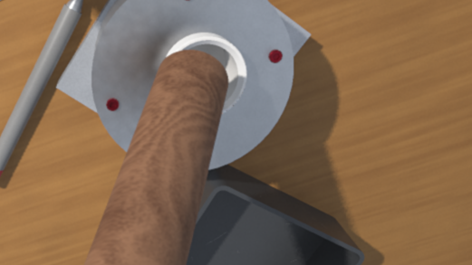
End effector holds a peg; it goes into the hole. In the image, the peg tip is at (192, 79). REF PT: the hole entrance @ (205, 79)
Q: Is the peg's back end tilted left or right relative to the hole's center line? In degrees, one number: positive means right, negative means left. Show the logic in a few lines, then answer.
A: Tip at (192, 79)
50 mm back along its center line: (163, 174)
If it were straight, that would be at (216, 120)
The difference has a component of 46.4 px left
At about 3.18 px/mm, that's 46.4 / 3.18 = 14.6 mm
Its back end leans asin(14.6 / 50) = 17° that way, so its tip points right
Final answer: -17
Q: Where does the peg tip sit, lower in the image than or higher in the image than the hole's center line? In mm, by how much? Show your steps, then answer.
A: Tip at (192, 79), hole at (205, 79)
Gap along the axis ≈ 17.7 mm
Pushed straight in, it lands at (186, 69)
Its miss has a component of 10.0 px toward the top of the picture
Scale that way ≈ 2.36 px/mm
Offset = 10.0 / 2.36 = 4.2 mm
Final answer: Higher, 4.2 mm
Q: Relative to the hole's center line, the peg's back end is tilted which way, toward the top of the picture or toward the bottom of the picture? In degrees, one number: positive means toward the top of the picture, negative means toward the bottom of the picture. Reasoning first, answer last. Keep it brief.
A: Tip at (192, 79)
50 mm back along its center line: (163, 174)
If it were straight, that would be at (216, 120)
The difference has a component of 61.7 px toward the bottom of the picture
At about 2.97 px/mm, that's 61.7 / 2.97 = 20.8 mm
Its back end leans asin(20.8 / 50) = 25° that way, so its tip points toward the top of the picture
Final answer: -25
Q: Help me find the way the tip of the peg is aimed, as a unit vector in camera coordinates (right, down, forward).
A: [0.28, -0.74, 0.61]
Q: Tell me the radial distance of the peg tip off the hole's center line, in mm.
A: 9.2 mm
